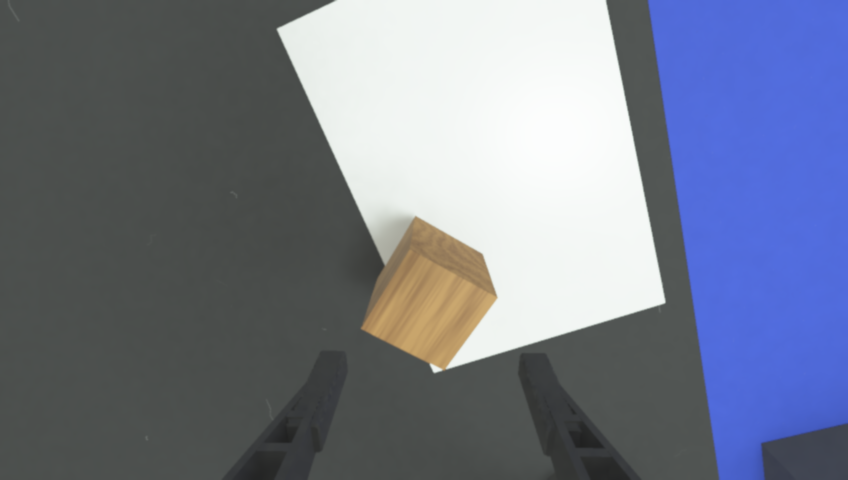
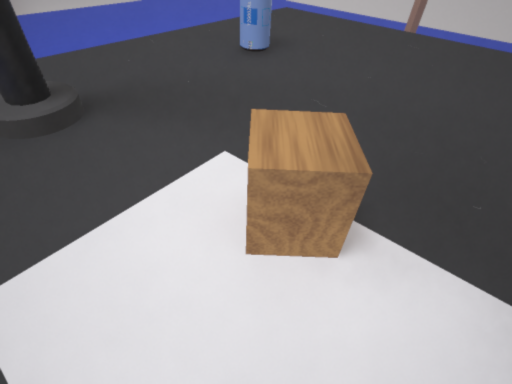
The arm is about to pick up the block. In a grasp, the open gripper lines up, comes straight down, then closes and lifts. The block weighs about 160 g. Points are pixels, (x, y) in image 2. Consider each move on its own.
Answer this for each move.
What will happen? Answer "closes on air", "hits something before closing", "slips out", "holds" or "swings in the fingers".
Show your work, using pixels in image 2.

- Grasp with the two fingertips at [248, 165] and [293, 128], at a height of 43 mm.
Way in: a finger hits the block at [249, 133].
Answer: hits something before closing

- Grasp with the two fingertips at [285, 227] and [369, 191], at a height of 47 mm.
Way in: clear.
The fingers overlap it by 25 mm from their tips.
They meet a corner or a slope.
That's too steep for friction to hold.
Answer: slips out
